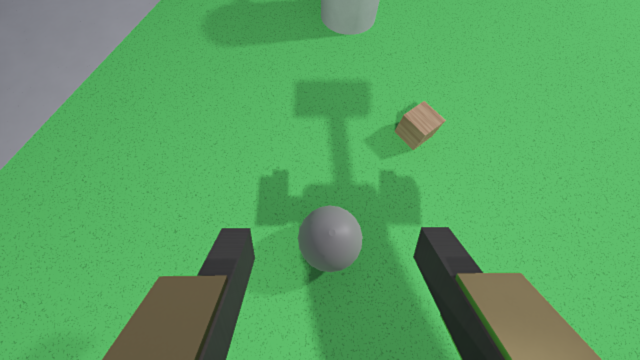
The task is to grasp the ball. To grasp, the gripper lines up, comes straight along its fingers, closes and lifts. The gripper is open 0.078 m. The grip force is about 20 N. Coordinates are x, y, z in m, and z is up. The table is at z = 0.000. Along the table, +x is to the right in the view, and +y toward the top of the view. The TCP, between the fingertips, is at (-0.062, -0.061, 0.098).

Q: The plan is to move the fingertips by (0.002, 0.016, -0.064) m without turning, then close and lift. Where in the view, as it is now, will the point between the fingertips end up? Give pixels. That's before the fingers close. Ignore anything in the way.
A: (330, 230)

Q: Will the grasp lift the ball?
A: Yes
